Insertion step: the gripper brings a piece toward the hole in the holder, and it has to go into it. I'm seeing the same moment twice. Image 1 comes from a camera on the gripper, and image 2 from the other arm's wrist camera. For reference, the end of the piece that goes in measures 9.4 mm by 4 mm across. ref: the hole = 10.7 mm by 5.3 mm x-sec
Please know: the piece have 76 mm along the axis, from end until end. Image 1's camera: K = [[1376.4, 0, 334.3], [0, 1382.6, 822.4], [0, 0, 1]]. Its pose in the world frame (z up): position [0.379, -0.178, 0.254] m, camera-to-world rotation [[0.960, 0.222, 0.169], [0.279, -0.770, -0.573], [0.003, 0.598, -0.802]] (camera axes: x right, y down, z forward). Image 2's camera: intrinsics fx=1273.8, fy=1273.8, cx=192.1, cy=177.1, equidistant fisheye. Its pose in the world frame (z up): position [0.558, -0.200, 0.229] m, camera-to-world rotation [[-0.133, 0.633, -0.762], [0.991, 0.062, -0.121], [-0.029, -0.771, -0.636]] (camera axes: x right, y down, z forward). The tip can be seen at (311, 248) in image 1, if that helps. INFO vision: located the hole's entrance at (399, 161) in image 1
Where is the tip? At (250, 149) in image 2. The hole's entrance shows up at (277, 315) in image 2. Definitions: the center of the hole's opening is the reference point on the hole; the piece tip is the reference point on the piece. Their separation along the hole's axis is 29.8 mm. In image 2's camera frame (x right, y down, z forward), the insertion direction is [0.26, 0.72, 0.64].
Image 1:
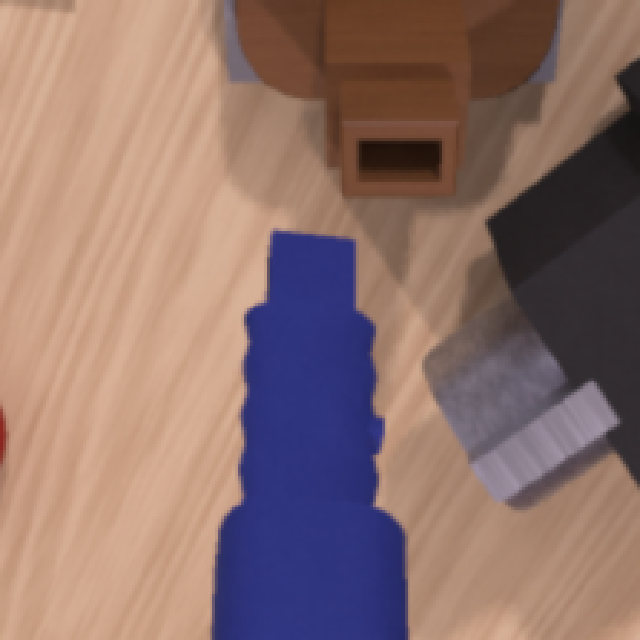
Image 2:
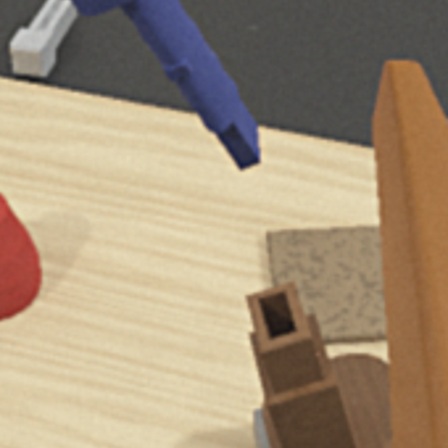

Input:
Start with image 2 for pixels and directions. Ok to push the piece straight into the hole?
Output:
Not yet. Swing the piece's tail end 13.2° to the right, pivoting on its tip. Roll it 8.5° anticlockwise, as seen from its tail end. Shift the piece 0.0043 m to the left and 0.0109 m nearer to the camera. Then guide it straight in.

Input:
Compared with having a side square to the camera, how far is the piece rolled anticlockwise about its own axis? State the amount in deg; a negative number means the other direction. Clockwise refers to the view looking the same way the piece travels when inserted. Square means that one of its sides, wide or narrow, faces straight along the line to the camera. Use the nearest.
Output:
-19.5
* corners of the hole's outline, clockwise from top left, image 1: (357, 139), (442, 139), (440, 182), (357, 182)
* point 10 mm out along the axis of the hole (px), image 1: (402, 199)
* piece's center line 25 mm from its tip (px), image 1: (309, 421)
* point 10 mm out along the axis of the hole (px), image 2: (264, 278)
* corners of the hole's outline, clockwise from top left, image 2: (257, 298), (285, 290), (297, 331), (268, 340)
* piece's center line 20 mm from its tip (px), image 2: (195, 69)
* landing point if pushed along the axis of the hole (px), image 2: (286, 267)
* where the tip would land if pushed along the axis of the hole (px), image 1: (312, 127)
